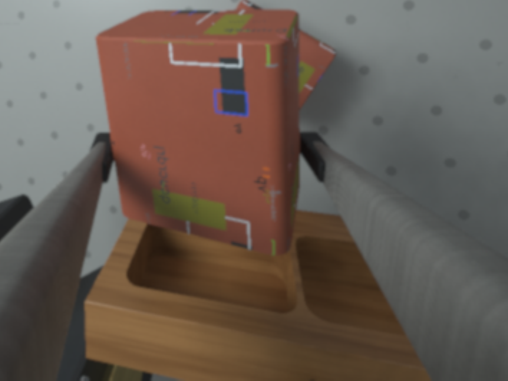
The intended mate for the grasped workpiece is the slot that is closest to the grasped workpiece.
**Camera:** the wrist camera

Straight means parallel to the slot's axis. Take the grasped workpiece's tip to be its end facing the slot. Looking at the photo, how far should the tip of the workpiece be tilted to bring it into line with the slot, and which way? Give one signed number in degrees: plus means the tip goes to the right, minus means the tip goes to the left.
-5°

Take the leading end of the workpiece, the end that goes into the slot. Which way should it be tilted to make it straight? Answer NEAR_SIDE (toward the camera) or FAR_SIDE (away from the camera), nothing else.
NEAR_SIDE

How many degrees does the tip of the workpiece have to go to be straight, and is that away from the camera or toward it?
8°, toward the camera

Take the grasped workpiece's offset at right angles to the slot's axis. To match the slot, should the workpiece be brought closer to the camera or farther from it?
Farther

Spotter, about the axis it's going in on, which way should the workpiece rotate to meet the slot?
Counterclockwise

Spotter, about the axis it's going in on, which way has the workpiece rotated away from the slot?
Clockwise

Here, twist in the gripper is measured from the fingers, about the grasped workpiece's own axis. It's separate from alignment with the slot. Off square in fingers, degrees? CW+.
+24°
